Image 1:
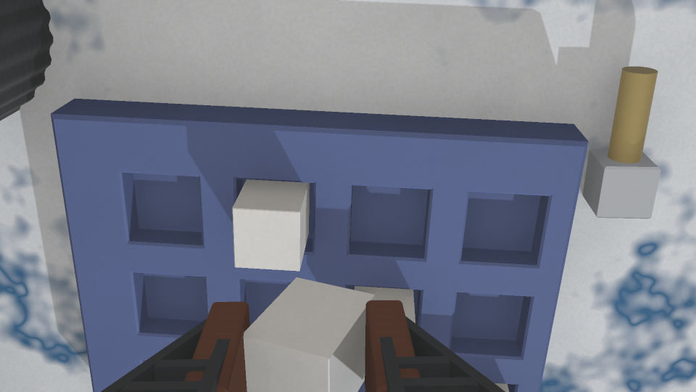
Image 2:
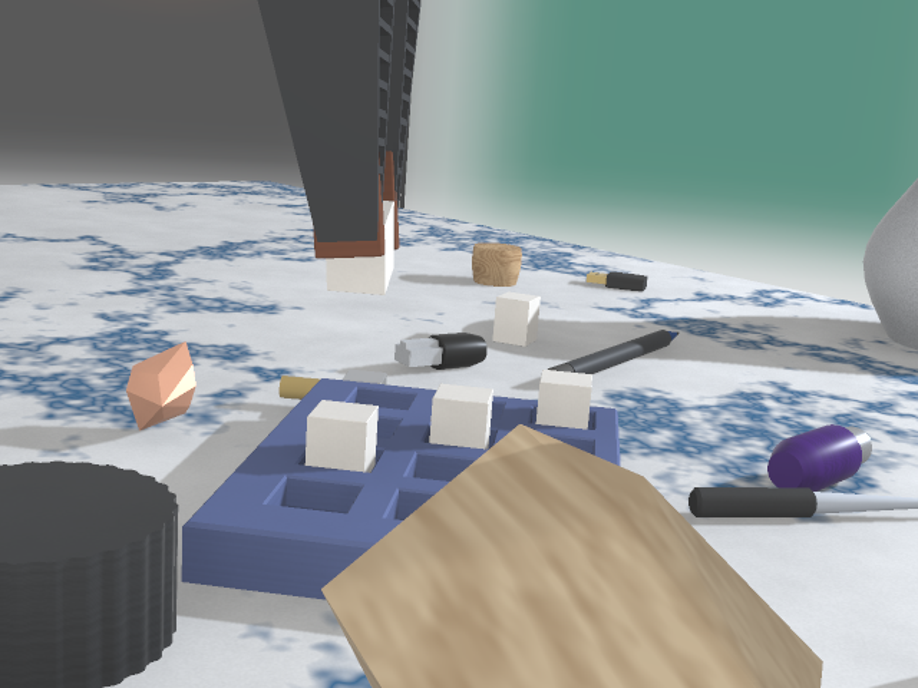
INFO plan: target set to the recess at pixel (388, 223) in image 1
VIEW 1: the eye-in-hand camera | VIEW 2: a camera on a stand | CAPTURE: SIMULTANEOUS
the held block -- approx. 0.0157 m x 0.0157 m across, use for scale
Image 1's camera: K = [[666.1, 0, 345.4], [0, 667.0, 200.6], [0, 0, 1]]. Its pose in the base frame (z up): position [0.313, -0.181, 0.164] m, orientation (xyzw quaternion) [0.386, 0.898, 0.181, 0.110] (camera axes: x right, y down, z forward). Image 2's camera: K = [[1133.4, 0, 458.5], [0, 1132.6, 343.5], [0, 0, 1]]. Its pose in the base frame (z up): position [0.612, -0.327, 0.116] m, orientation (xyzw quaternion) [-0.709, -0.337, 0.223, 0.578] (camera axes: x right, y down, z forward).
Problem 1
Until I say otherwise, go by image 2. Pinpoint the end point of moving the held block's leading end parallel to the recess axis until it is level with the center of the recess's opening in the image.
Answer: [352, 434]
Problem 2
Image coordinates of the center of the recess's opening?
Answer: [363, 424]
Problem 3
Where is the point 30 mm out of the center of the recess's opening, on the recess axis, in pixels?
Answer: [368, 323]
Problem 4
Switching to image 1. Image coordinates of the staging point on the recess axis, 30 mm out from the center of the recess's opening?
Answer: [388, 287]
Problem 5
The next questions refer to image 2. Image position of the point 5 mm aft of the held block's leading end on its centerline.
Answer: [360, 262]
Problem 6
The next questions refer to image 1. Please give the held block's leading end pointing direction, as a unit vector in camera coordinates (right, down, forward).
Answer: [0.39, -0.37, 0.84]
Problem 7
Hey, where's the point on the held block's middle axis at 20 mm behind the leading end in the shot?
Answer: [286, 385]
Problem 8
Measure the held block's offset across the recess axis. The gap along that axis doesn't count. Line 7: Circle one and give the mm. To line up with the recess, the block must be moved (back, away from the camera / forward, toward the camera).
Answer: Back, away from the camera, 1 mm
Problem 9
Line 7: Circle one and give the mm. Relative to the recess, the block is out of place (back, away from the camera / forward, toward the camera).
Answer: Forward, toward the camera, 1 mm
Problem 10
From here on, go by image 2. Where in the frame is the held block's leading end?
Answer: [361, 279]
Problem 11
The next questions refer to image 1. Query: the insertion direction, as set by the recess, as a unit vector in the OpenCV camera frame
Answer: [0.06, -0.41, 0.91]
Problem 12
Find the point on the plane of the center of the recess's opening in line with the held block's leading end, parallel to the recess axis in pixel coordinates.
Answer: [348, 218]
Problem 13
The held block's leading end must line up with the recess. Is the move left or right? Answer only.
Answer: right
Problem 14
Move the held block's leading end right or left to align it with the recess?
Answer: right
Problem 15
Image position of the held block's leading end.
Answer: [335, 321]
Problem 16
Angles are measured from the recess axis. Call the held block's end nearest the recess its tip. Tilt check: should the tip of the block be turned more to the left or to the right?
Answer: left
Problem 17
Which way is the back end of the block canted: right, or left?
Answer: It's canted left.
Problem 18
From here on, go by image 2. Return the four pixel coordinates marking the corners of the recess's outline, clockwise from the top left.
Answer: [338, 411], [401, 418], [389, 438], [322, 430]
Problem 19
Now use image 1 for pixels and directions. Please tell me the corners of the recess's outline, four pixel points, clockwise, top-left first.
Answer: [351, 186], [430, 190], [424, 259], [348, 255]
